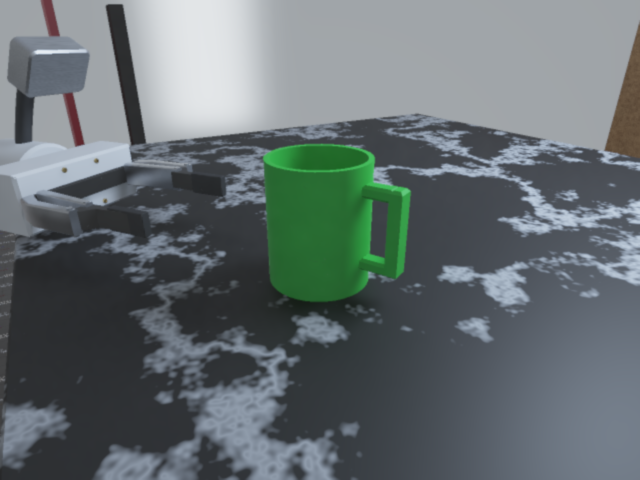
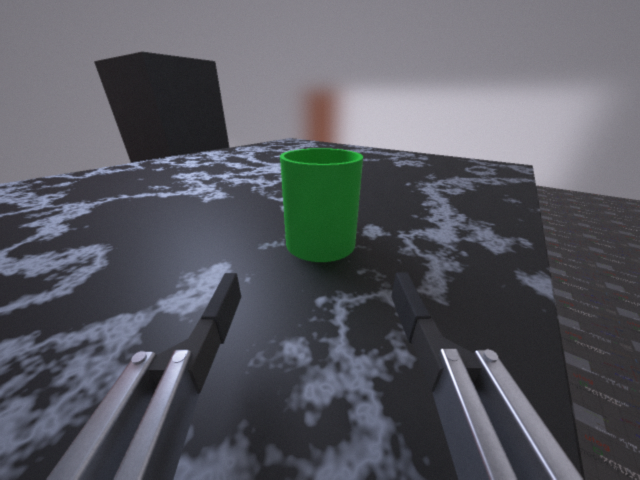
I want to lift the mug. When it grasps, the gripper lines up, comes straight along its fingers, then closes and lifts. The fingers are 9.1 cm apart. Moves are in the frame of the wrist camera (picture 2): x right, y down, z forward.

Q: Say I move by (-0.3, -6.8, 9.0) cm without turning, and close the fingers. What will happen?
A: It's held firmly, and lifts cleanly.

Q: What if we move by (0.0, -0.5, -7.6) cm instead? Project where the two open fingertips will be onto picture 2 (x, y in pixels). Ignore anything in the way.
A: (151, 317) and (472, 316)

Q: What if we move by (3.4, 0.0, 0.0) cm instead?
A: (297, 285) and (450, 284)
